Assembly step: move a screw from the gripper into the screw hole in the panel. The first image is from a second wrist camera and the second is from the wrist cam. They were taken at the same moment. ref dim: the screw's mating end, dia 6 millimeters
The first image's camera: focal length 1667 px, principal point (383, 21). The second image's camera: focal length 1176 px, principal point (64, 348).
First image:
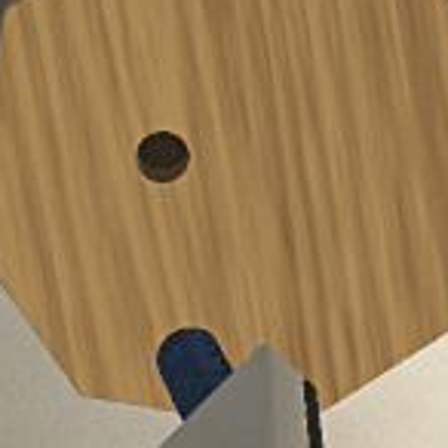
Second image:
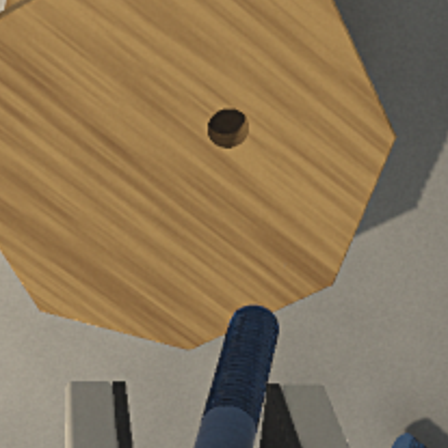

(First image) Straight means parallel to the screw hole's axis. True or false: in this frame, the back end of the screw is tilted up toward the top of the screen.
False

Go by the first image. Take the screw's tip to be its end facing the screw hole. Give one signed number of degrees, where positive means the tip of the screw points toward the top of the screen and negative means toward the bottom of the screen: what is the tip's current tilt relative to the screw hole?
5

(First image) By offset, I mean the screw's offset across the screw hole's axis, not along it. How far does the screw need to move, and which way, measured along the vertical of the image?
0.9 mm toward the top

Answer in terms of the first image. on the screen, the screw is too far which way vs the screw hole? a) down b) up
a

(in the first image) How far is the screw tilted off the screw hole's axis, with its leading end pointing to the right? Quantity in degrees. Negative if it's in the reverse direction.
-11
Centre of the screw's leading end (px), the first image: (187, 355)
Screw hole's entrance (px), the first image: (162, 157)
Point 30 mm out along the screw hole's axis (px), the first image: (166, 218)
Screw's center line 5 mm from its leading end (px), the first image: (199, 379)
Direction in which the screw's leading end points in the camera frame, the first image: [-0.33, -0.24, 0.91]
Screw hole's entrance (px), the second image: (228, 128)
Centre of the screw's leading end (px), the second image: (254, 325)
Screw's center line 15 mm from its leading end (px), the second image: (236, 395)
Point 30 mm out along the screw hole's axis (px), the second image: (240, 192)
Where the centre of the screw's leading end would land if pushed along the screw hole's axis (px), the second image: (219, 128)
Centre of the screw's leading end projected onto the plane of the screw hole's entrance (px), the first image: (170, 163)
